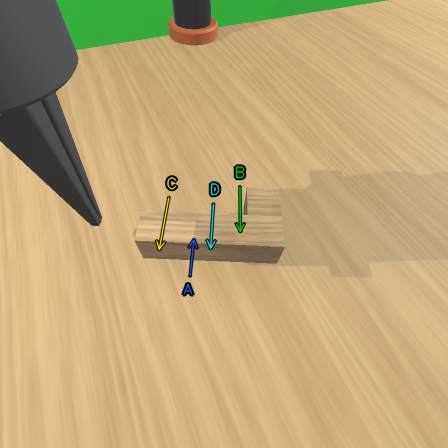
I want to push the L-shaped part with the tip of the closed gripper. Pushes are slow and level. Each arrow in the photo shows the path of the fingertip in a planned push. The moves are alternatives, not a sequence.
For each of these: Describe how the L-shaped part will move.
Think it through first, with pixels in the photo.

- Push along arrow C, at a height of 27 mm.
Center of mass: [222, 232]
Path: [168, 197] to [159, 249]
Looking along the push, its line passes 50 mm right of the center of mass.
Pushing on the right turns it counterclockwise.
Answer: It slides, and turns counterclockwise by about 25° (seen from above).

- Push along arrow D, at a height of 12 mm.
Center of mass: [222, 232]
Path: [213, 203] to [210, 248]
Looking along the push, its line passes 10 mm right of the center of mass.
Pushing on the right turns it counterclockwise.
Answer: It slides, and turns counterclockwise by about 20° (seen from above).
